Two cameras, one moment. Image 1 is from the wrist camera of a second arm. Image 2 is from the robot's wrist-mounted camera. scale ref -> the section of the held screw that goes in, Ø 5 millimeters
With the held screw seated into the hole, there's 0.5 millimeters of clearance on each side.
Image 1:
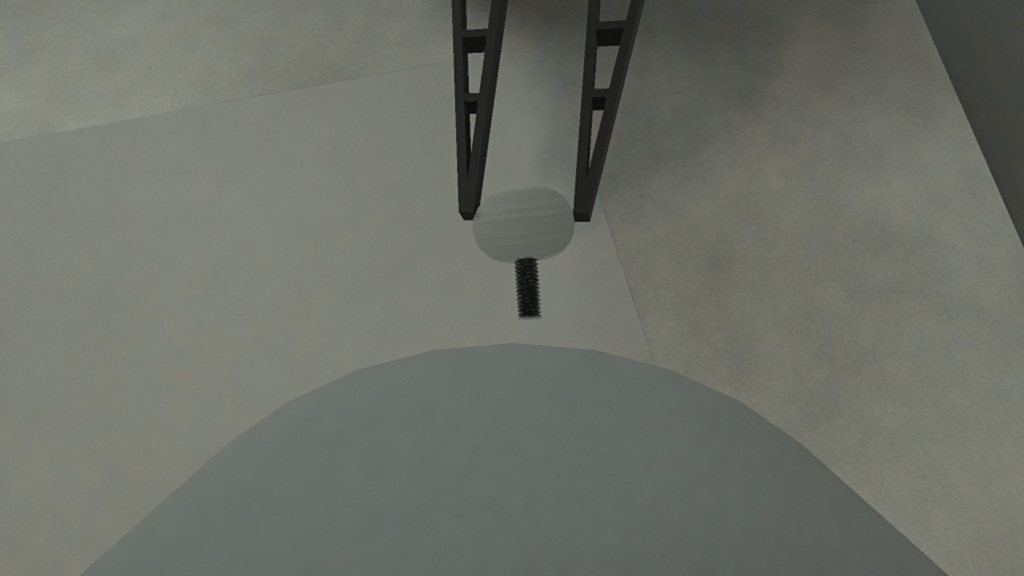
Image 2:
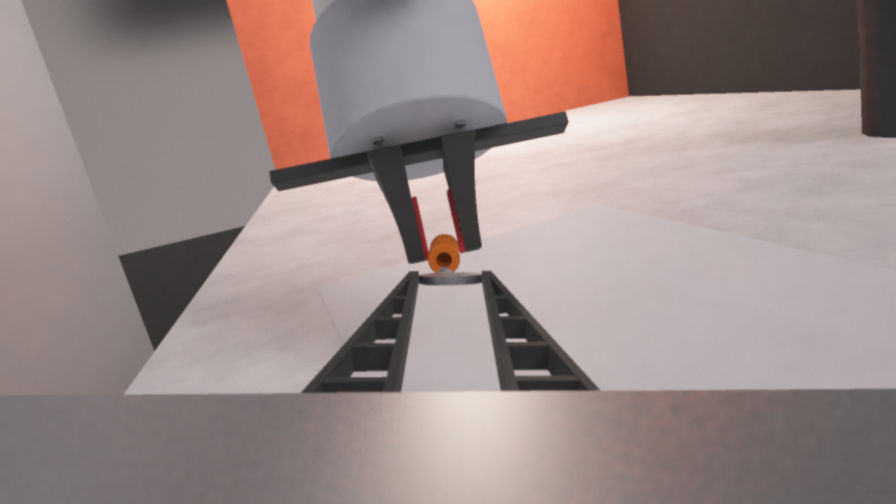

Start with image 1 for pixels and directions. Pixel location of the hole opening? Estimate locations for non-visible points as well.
[522, 384]
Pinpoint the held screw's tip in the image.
[529, 318]
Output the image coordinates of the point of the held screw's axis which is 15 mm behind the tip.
[524, 244]
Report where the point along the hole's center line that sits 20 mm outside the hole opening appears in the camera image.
[531, 282]
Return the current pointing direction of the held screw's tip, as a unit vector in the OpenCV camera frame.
[0.06, 0.99, -0.14]
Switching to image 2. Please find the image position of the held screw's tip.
[443, 274]
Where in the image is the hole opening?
[444, 260]
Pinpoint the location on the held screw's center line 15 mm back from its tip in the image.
[449, 277]
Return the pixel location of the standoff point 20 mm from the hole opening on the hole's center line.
[443, 272]
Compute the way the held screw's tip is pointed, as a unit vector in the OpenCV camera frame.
[-0.13, -0.03, 0.99]
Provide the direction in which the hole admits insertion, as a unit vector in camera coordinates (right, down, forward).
[-0.01, -0.19, 0.98]
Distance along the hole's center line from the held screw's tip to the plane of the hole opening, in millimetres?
13 mm
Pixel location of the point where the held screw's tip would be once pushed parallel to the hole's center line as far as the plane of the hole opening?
[444, 265]
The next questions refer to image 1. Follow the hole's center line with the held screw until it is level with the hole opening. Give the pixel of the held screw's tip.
[524, 386]
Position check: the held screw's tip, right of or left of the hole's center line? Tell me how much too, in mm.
0 mm
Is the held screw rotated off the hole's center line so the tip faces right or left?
Right
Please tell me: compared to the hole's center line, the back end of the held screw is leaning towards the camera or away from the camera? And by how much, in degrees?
8° towards
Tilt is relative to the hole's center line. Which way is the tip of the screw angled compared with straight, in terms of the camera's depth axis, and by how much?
Away from the camera, 8°
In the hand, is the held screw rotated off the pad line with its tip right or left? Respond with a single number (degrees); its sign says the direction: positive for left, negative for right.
-7
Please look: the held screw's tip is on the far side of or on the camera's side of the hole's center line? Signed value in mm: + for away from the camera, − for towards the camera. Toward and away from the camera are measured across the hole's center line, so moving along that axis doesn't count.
2
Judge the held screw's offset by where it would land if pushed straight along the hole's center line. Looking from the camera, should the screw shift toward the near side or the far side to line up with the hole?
Near side
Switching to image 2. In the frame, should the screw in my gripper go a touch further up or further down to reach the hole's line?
up
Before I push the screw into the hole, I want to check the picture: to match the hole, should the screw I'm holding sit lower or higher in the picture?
higher
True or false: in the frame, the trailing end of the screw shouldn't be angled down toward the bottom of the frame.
False
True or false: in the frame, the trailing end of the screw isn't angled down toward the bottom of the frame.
True
